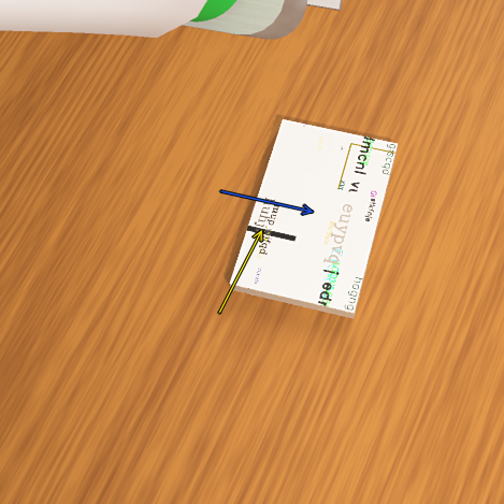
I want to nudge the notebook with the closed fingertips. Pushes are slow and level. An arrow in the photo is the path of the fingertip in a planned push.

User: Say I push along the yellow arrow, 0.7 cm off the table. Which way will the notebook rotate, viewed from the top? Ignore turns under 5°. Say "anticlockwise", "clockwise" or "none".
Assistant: clockwise

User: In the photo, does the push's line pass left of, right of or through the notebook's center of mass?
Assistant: Left of it

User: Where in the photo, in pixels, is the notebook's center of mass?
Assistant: (316, 214)

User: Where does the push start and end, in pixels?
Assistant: From (219, 312) to (261, 231)
